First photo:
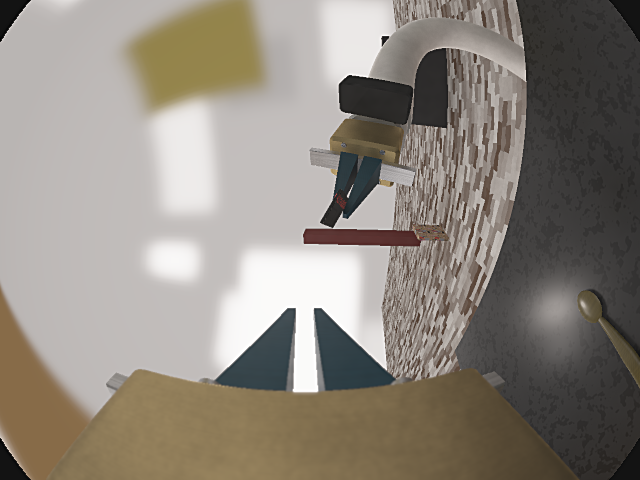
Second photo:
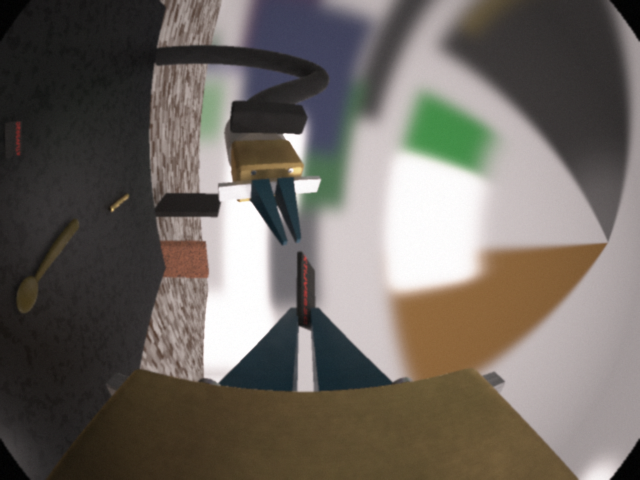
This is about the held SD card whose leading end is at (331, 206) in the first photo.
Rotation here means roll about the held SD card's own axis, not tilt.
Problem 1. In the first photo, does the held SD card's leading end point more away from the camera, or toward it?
toward
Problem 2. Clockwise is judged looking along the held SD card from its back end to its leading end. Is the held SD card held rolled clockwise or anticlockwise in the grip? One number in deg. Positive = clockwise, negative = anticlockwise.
-16
